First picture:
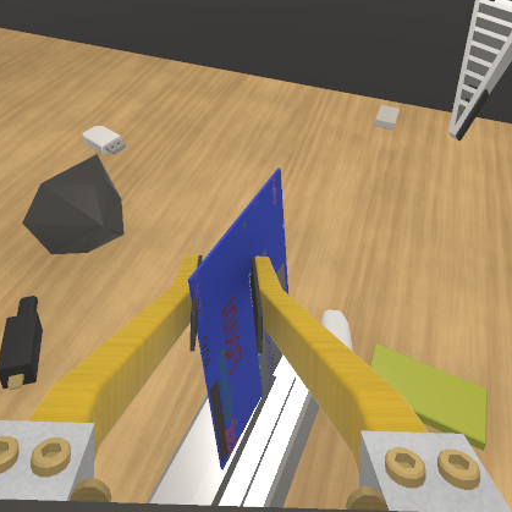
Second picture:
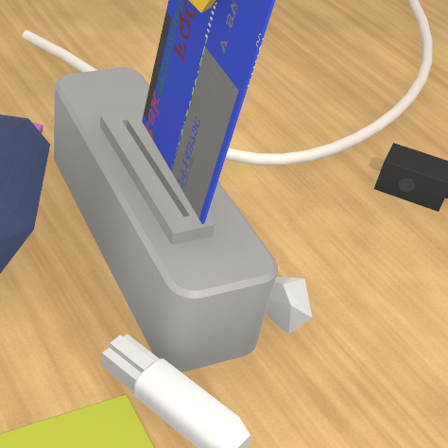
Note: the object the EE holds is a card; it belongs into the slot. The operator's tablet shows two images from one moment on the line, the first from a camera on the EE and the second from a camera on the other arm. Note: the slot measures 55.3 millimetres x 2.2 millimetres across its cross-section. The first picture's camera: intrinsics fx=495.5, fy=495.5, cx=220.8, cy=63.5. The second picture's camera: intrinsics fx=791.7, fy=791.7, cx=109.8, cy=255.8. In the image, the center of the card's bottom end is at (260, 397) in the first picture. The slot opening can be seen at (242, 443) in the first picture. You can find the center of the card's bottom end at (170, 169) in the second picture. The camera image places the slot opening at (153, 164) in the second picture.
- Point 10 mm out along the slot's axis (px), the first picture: (243, 428)
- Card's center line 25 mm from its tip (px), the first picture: (255, 351)
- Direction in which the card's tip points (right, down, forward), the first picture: [0.10, 0.91, 0.40]
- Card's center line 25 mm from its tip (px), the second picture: (188, 102)
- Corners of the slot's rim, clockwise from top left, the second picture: (121, 120), (127, 119), (189, 215), (183, 216)
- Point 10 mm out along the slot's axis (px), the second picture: (156, 140)
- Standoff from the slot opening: 8 mm
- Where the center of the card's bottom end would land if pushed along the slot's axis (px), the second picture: (168, 188)
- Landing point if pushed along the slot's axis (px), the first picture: (259, 409)

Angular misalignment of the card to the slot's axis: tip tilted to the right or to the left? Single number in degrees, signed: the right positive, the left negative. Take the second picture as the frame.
-6

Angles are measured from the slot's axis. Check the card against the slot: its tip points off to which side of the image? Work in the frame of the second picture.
Left

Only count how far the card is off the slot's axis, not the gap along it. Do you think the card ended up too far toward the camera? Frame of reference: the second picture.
Yes

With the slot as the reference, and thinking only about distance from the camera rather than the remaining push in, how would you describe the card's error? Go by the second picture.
Closer to the camera than the target

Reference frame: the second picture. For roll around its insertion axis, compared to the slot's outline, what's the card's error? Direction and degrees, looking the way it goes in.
Clockwise 2°

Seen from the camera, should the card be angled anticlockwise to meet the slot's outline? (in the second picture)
Yes

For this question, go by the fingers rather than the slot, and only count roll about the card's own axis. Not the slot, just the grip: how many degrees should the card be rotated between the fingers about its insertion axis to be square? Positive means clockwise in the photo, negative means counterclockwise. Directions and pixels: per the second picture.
-31°

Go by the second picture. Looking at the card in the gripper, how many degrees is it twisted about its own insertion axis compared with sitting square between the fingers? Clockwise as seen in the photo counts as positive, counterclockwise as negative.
31°

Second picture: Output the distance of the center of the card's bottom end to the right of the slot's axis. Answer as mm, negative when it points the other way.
6

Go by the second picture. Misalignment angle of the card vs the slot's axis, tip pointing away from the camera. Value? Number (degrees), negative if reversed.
-2

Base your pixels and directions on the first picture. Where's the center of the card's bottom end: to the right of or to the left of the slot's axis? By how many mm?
6 mm right

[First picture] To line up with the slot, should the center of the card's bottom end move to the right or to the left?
Left
